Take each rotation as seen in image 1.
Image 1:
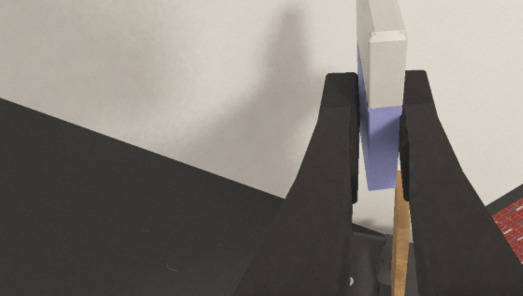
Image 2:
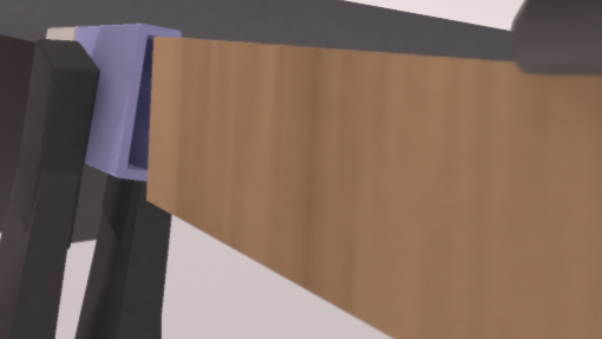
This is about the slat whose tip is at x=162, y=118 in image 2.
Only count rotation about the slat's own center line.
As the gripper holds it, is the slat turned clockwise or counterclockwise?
Counterclockwise

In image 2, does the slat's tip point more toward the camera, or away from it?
Away

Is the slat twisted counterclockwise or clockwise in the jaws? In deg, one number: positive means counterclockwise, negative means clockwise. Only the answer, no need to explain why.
+9
